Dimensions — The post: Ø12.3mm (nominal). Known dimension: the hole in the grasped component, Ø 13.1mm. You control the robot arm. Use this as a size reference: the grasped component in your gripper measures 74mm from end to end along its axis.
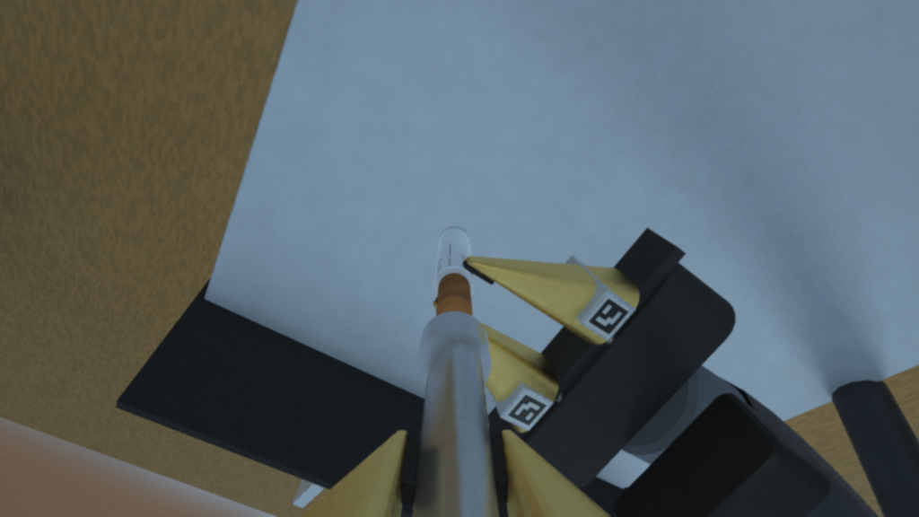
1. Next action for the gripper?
It's lined up and straight, so slide it straight on.
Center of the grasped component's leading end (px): (454, 342)
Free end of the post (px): (454, 315)
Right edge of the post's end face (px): (466, 315)
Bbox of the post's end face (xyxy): [441, 304, 466, 327]
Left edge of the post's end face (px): (441, 315)
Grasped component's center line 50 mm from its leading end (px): (454, 455)
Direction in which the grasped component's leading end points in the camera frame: [-0.01, -0.28, 0.96]
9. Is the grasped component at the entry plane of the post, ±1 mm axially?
No
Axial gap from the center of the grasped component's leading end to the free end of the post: 20 mm
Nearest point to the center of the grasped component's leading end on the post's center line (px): (454, 342)
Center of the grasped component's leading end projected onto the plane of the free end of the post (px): (454, 315)
